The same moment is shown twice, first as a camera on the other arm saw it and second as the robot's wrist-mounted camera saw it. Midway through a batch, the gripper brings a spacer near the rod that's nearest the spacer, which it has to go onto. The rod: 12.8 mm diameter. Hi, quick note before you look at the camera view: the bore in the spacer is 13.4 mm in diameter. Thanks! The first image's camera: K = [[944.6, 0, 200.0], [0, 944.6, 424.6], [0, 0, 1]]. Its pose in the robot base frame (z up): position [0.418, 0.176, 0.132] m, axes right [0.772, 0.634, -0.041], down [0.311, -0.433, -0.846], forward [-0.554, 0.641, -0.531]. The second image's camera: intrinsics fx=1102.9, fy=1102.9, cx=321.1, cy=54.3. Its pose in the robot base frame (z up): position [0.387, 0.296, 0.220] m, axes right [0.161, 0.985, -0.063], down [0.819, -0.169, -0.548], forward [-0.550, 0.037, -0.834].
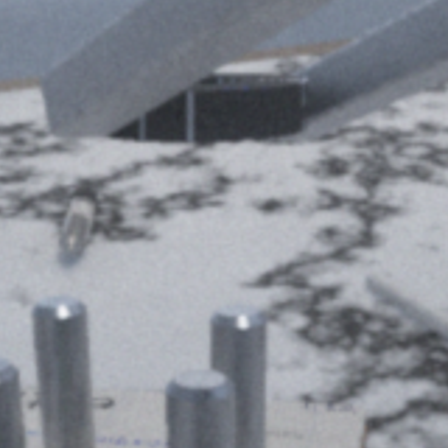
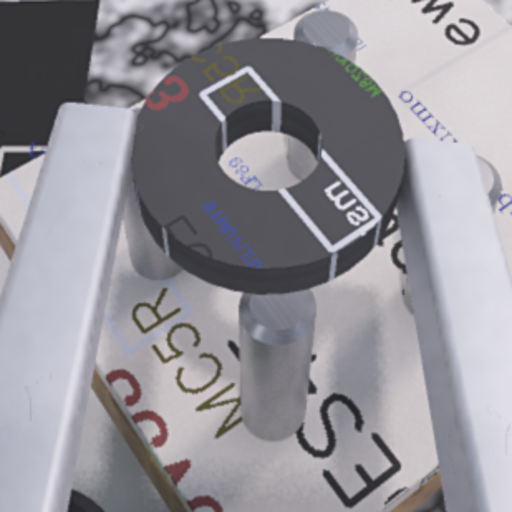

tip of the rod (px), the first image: x=199, y=378
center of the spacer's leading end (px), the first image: x=198, y=128
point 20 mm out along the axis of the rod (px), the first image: x=198, y=269
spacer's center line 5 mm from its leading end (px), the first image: x=197, y=95
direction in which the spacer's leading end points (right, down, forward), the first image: [0.01, 0.91, 0.41]
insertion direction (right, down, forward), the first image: [0.01, 0.91, 0.41]
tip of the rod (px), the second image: x=277, y=303
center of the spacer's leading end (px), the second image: x=268, y=174
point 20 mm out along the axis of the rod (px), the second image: x=280, y=244
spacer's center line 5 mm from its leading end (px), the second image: x=268, y=153
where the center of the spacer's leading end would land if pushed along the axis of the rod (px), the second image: x=264, y=318
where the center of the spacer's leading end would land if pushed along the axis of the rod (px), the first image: x=201, y=385

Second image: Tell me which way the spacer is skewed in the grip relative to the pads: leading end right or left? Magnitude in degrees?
right, 6°

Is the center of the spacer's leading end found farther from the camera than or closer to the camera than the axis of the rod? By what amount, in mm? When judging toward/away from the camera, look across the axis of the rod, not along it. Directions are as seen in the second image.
closer, 3 mm

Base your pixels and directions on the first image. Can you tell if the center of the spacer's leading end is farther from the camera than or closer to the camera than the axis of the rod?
closer

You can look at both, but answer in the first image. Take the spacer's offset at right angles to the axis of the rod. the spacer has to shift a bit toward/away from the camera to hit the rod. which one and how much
away, 3 mm
